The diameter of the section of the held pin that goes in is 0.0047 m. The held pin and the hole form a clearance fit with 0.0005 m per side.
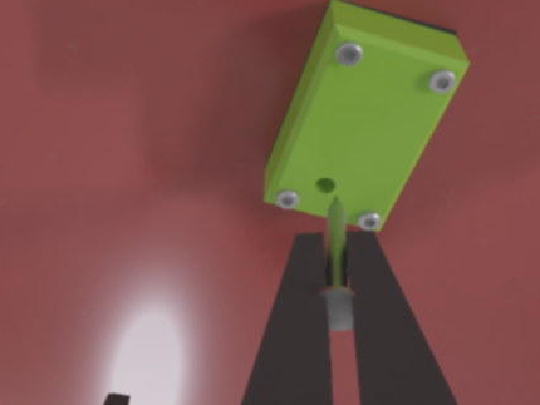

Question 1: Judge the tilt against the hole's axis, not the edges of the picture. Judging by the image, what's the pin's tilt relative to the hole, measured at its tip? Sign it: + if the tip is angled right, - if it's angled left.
2°

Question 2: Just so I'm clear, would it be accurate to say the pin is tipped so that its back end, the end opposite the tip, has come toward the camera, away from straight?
Yes

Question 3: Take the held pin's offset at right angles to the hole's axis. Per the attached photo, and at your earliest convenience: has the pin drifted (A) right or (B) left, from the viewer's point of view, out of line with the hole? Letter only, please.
A
